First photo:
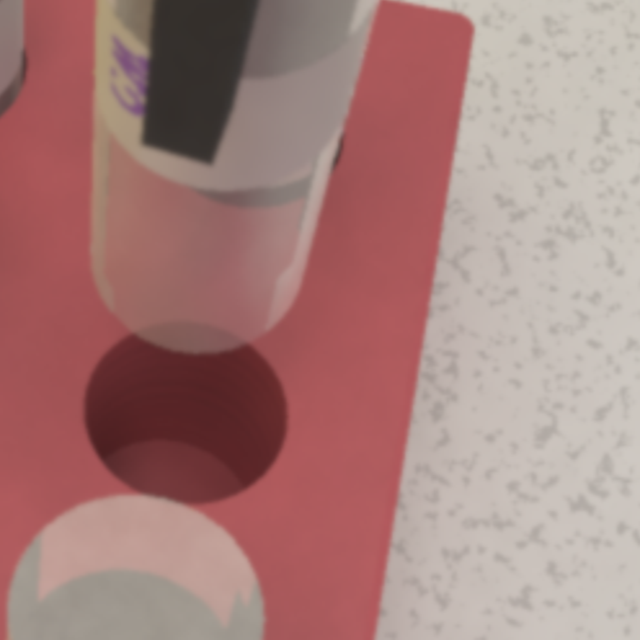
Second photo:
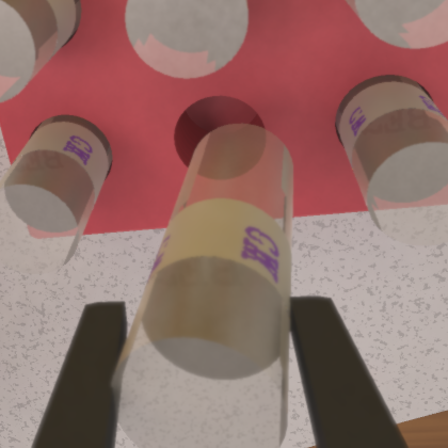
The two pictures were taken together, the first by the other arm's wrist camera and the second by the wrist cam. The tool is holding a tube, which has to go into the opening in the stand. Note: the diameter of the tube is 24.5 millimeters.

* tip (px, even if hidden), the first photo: (196, 259)
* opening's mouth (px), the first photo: (185, 411)
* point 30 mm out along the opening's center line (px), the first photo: (210, 289)
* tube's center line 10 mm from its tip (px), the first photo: (202, 218)
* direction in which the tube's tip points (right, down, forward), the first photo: [0.01, 0.37, 0.93]
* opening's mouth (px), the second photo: (219, 138)
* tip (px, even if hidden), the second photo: (241, 168)
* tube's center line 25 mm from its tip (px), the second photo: (232, 219)
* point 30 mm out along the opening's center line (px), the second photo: (217, 187)
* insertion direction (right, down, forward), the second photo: [0.15, -0.38, 0.91]
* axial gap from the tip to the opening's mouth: 25.6 mm
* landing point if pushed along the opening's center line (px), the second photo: (240, 128)
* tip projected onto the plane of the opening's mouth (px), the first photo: (177, 364)
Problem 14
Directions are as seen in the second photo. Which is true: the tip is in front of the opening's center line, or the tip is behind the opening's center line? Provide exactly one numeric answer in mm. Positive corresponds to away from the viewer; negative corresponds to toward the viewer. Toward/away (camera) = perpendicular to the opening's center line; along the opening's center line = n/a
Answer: -3.2
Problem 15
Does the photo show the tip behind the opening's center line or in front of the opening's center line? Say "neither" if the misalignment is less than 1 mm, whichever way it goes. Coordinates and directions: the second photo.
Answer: in front
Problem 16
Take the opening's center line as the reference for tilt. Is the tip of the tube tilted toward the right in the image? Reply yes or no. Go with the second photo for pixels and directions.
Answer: yes
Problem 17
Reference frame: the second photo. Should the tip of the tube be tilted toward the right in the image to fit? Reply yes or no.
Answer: no
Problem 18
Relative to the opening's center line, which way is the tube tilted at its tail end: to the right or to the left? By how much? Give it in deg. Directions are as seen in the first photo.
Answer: 1° left
